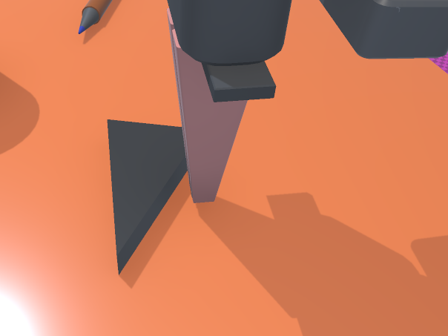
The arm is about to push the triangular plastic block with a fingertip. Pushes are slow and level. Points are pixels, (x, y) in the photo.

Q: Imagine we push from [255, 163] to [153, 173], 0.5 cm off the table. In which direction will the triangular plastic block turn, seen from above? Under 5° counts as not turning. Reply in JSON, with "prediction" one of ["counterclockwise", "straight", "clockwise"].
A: {"prediction": "counterclockwise"}
